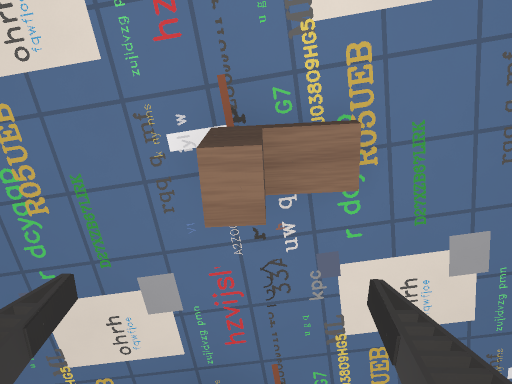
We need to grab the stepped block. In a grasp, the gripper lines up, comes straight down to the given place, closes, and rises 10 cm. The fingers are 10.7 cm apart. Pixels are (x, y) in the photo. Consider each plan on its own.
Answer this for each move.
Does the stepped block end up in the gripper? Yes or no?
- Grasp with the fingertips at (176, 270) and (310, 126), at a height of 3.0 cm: No
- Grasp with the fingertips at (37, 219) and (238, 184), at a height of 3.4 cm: No
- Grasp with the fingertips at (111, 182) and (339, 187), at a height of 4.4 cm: Yes
